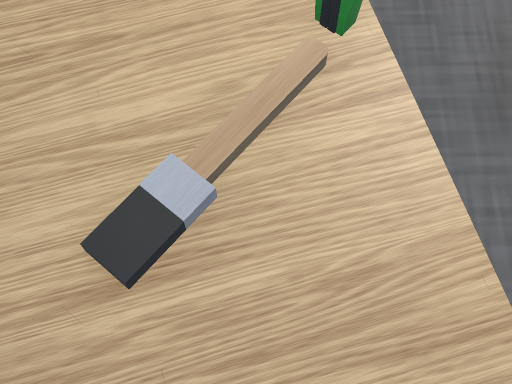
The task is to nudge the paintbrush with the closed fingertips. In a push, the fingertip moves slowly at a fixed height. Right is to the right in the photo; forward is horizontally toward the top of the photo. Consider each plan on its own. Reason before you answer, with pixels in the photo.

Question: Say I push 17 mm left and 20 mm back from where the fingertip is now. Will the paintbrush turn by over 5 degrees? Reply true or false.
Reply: Center of mass: [204, 164]
Path: [335, 20] to [309, 46]
Looking along the push, its line passes 4 mm right of the center of mass.
That leaves almost no lever to turn it.
Answer: false

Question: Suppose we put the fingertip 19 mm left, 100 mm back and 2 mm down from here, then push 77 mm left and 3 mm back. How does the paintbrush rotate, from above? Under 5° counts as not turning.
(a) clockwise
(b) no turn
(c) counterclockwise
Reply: Center of mass: [204, 164]
Path: [310, 162] to [175, 167]
Looking along the push, its line passes 1 mm left of the center of mass.
That leaves almost no lever to turn it.
Answer: b

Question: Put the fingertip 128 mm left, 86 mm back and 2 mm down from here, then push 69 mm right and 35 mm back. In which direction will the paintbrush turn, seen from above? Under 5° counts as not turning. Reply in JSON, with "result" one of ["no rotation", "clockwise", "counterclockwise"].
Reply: Center of mass: [204, 164]
Path: [122, 140] to [240, 194]
Looking along the push, its line passes 8 mm right of the center of mass.
Pushing on the right turns it counterclockwise.
Answer: {"result": "counterclockwise"}

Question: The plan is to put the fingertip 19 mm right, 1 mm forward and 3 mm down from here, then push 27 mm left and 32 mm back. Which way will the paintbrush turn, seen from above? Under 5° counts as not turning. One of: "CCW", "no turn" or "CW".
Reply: Center of mass: [204, 164]
Path: [364, 22] to [324, 63]
Looking along the push, its line passes 10 mm left of the center of mass.
The fingertip meets that side 43° from head-on, so it slides along it, and the force ends up near the center of mass.
Answer: no turn

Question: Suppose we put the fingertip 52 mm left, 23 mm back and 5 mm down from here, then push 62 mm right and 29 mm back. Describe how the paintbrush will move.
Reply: Center of mass: [204, 164]
Path: [252, 54] to [355, 93]
Looking along the push, its line passes 82 mm left of the center of mass.
Pushing on the left turns it clockwise.
Answer: It slides, and turns clockwise by about 25° (seen from above).

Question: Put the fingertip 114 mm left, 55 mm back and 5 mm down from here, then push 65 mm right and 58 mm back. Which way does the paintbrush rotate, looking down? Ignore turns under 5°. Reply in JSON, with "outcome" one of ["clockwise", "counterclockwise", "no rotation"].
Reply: Center of mass: [204, 164]
Path: [150, 98] to [258, 186]
Looking along the push, its line passes 11 mm left of the center of mass.
Pushing on the left turns it clockwise.
Answer: {"outcome": "clockwise"}
